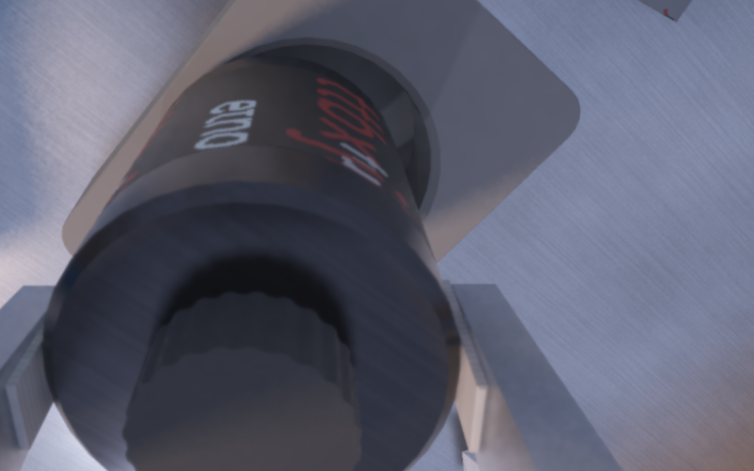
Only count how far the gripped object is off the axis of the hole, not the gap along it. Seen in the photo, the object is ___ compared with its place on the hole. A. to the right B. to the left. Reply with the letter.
B
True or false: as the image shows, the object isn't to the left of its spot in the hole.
False
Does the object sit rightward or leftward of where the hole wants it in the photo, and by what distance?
Leftward, 7.6 mm
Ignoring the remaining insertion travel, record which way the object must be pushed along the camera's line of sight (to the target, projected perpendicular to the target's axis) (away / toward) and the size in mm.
Away, 0.9 mm
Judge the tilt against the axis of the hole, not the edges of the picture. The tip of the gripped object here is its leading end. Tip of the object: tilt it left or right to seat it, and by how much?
Left by 2°
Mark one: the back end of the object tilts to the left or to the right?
left
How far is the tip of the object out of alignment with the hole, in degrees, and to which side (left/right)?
2 degrees, right
